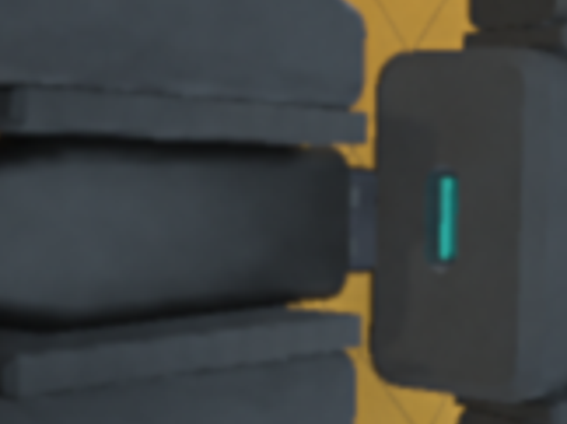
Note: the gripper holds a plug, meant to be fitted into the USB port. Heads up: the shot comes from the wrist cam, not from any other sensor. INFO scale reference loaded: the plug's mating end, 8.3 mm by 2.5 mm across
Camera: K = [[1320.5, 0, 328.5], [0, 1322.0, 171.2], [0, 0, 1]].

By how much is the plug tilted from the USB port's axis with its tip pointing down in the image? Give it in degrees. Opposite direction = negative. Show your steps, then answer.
Tip at [364, 220]
30 mm back along its center line: [80, 230]
If it were straight, that would be at [80, 228]
The difference has a component of 1.6 px down in the image
At about 17.37 px/mm, that's 1.6 / 17.37 = 0.1 mm
Its rear end leans asin(0.1 / 30) = 0° that way
So: 0
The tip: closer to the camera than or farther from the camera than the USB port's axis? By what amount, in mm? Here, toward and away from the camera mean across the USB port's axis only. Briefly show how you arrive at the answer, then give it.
Tip at [364, 220], USB port at [441, 217]
Gap along the axis ≈ 11.7 mm
Pushed straight in, it lands at [440, 217]
Its miss has a component of 0.4 px farther from the camera
Scale that way ≈ 10.41 px/mm
Offset = 0.4 / 10.41 = 0.0 mm
So: 0.0 mm
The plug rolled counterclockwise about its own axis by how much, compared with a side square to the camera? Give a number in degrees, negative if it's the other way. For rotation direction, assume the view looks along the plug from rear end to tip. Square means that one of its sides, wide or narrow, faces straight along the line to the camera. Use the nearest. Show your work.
Across its tip, its midline runs from [363, 273] to [365, 166]
Square to the camera, that would run from [366, 273] to [362, 166]
So it's rolled about 4° clockwise
So: -4
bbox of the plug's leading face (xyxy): [349, 166, 379, 273]
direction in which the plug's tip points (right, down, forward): [0.57, 0.01, 0.82]
